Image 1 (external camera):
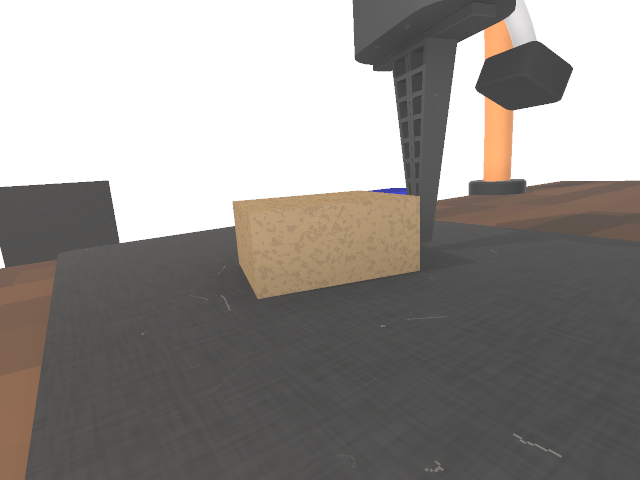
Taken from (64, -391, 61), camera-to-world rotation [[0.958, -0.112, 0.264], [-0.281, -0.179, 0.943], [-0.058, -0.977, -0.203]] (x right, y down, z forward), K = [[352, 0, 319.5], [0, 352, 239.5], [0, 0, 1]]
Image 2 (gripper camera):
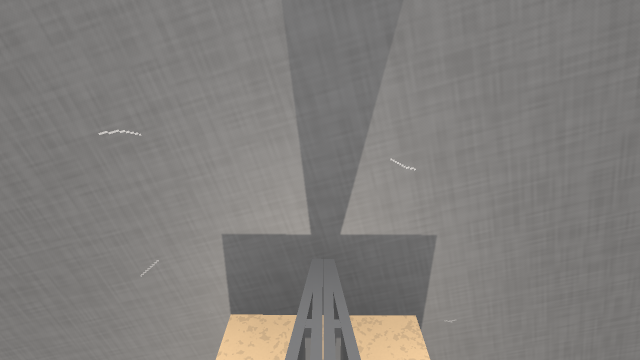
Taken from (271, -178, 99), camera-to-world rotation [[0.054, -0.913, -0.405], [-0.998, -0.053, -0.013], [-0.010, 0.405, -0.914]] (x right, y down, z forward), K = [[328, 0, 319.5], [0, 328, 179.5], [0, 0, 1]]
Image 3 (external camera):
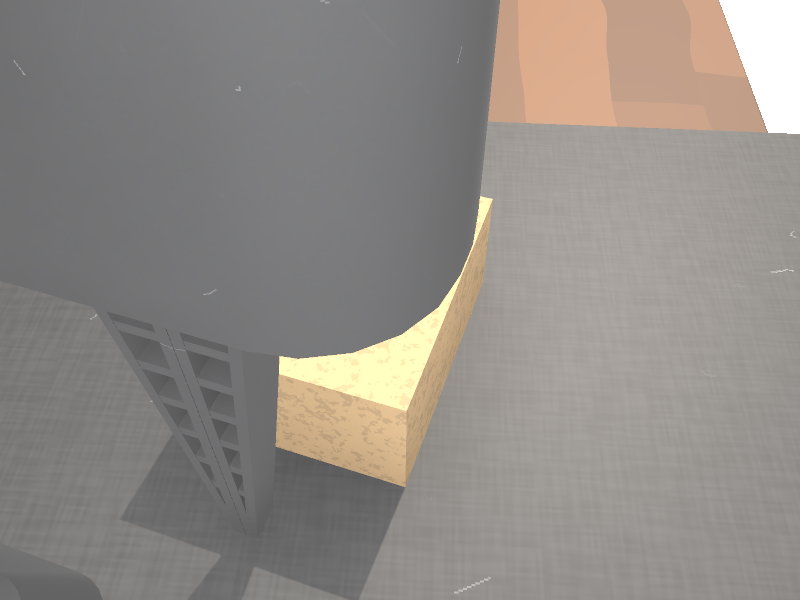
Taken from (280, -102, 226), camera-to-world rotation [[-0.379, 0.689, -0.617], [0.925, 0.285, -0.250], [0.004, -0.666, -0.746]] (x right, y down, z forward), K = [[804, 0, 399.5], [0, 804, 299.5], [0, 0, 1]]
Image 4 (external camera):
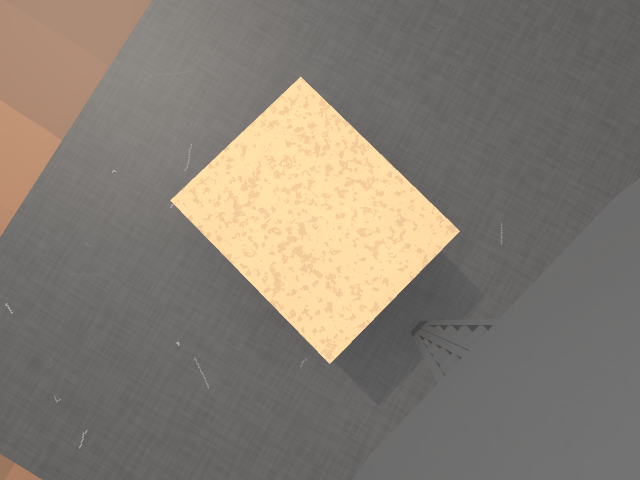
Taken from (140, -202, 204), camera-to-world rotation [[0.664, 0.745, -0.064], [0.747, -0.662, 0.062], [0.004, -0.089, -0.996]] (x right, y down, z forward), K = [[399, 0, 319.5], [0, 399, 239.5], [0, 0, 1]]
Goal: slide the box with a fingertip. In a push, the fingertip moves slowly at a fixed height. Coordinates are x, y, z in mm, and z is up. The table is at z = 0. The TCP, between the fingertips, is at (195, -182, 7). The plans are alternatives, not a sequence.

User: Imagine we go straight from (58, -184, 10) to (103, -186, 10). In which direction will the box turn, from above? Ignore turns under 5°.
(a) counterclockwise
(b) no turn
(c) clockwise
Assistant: b

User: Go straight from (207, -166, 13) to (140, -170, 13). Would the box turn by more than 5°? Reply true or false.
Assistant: true

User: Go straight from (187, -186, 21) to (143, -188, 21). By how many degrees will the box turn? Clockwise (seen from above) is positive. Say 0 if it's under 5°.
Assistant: 0

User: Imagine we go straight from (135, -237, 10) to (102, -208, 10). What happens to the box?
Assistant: It slides, and turns clockwise by about 20° (seen from above).

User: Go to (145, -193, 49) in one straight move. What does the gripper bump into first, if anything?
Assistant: The box

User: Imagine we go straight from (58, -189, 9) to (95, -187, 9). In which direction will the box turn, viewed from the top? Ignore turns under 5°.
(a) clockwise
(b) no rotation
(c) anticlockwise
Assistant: b
